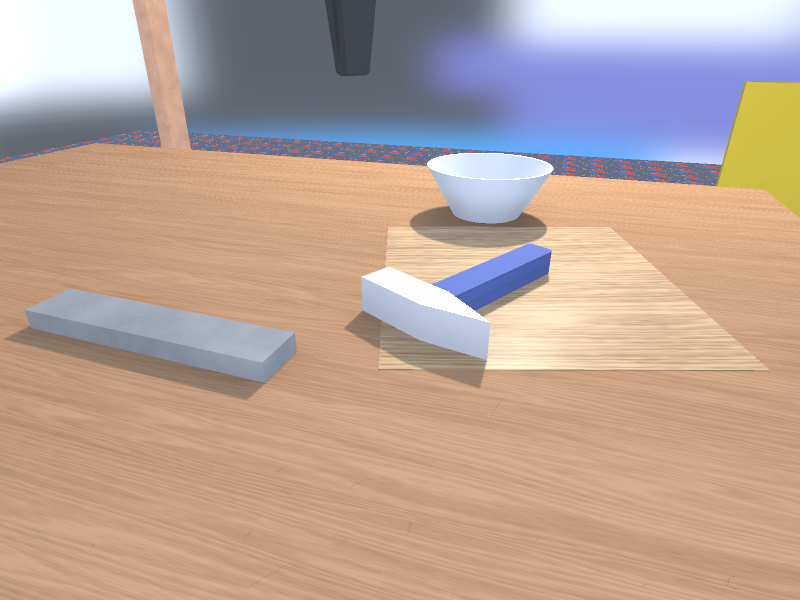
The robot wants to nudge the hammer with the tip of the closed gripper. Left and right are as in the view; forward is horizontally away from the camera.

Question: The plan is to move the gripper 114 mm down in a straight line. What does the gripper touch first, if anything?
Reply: Nothing
